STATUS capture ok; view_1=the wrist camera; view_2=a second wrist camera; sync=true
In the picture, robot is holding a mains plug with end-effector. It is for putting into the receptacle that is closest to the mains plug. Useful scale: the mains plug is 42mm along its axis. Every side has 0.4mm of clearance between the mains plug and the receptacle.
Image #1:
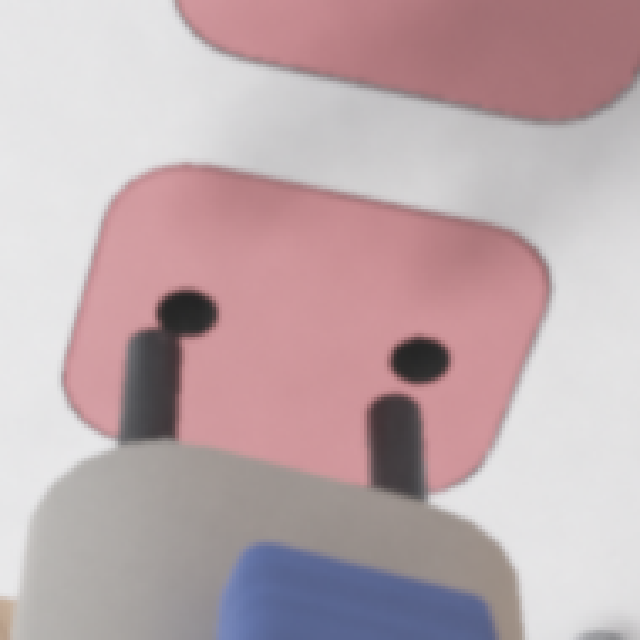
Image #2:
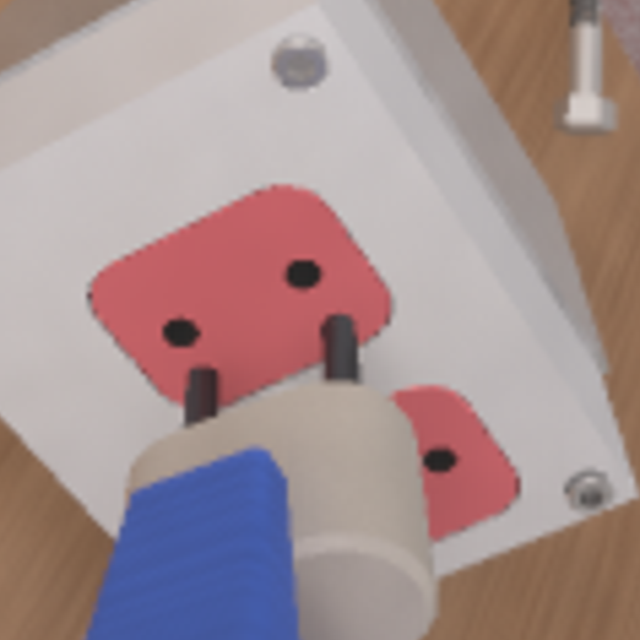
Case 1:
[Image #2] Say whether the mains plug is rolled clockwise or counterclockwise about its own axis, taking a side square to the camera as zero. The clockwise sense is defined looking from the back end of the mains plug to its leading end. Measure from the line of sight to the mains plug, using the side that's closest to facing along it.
counterclockwise
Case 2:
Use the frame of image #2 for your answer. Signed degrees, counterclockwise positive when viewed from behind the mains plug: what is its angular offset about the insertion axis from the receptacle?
-4.8
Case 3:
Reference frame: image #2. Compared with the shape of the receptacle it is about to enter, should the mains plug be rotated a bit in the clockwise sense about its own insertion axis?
No
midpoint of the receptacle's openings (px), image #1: (304, 337)
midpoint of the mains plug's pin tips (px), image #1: (275, 378)
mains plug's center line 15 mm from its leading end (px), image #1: (274, 525)
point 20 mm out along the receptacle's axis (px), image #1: (306, 523)
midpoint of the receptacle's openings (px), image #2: (241, 304)
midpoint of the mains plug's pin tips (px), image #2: (270, 350)
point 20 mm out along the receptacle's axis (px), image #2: (238, 413)
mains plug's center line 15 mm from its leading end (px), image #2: (270, 437)
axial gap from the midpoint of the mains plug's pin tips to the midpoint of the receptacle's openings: 8 mm
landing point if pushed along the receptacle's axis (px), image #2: (269, 307)
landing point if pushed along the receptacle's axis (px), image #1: (275, 306)
